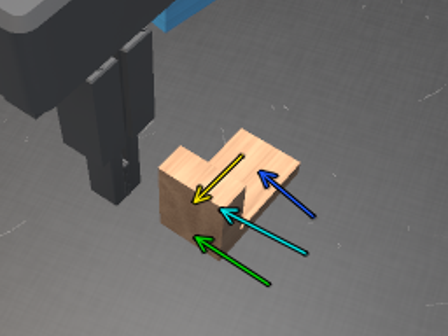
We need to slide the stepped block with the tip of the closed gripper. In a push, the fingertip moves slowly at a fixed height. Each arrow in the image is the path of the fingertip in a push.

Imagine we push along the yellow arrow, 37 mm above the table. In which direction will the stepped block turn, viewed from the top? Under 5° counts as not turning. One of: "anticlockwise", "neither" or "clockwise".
neither
